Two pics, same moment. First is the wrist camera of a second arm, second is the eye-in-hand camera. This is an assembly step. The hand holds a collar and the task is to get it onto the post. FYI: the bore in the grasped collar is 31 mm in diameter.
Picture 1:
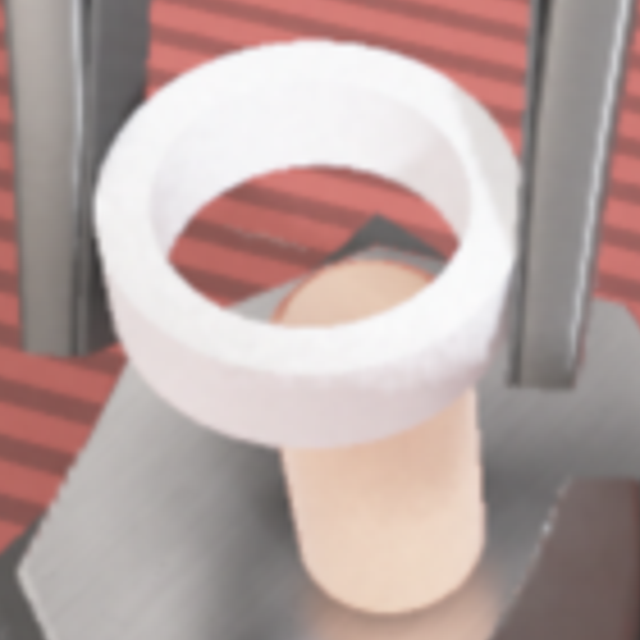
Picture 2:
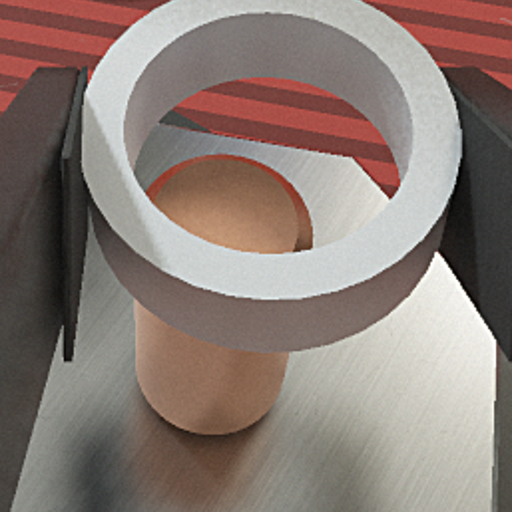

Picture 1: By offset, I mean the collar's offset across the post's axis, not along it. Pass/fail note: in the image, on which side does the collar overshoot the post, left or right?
Left

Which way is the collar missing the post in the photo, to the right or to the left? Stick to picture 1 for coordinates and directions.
It's missing it to the left.

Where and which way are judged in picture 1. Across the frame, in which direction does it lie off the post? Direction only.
left

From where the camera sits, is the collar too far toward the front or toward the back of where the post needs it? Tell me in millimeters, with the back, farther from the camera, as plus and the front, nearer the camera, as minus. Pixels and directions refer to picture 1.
+1.0 mm

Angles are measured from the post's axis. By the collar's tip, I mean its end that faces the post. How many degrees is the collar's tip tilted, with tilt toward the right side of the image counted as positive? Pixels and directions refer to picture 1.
-3°

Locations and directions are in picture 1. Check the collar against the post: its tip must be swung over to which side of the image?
Right
